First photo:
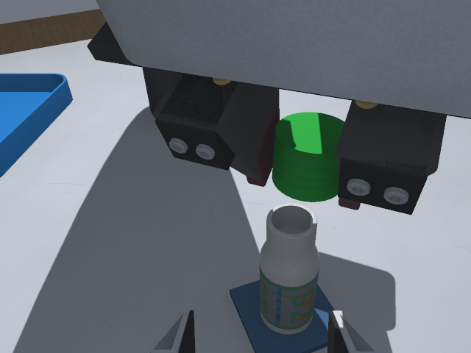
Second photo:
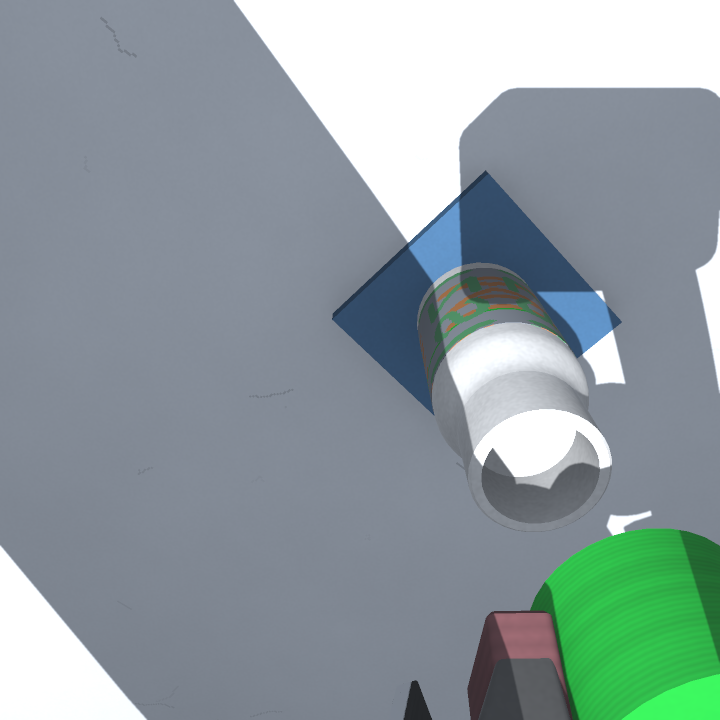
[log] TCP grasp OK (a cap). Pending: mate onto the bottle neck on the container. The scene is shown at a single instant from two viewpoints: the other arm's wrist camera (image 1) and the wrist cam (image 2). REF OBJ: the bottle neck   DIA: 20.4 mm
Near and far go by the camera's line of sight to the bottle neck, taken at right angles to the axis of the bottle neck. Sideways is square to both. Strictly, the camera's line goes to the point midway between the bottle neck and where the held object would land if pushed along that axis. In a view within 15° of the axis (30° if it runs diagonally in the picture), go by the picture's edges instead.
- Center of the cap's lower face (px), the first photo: (307, 178)
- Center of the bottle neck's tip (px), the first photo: (291, 219)
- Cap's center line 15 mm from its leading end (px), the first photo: (312, 143)
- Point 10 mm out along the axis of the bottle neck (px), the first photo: (293, 200)
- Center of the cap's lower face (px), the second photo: (635, 617)
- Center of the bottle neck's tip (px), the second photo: (540, 474)
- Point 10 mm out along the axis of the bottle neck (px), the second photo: (557, 516)
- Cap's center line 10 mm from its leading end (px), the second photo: (673, 687)
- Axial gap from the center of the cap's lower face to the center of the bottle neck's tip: 25 mm
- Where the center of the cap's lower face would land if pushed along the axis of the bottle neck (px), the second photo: (578, 495)
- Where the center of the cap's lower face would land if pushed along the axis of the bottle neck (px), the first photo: (303, 228)

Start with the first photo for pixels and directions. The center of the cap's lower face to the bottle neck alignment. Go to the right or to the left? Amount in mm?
Left, 5 mm

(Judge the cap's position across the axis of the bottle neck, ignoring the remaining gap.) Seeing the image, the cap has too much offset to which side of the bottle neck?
The right

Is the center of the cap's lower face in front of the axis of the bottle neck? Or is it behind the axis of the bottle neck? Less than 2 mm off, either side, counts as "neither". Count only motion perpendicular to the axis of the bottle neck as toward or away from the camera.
In front

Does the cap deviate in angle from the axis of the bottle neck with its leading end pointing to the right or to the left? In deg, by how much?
Left, 3°

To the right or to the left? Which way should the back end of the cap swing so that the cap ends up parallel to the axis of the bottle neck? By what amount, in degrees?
Left, 3°

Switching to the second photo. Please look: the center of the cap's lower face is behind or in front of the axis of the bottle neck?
Behind

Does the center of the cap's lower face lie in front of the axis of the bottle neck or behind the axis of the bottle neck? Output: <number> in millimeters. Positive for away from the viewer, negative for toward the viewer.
+6
